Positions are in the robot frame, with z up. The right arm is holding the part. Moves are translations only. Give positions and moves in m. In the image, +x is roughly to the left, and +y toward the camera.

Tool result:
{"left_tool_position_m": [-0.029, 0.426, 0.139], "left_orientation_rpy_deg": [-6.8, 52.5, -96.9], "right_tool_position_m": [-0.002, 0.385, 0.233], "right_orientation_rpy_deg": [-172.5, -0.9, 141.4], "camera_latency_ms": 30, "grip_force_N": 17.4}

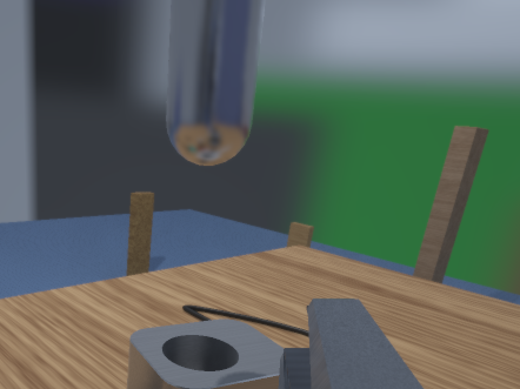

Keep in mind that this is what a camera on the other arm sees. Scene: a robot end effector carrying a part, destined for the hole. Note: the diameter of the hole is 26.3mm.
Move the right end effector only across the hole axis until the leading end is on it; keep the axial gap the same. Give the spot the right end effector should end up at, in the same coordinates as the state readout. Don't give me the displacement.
[-0.007, 0.386, 0.233]
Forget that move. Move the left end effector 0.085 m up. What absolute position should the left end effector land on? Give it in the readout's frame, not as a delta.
[-0.029, 0.426, 0.224]
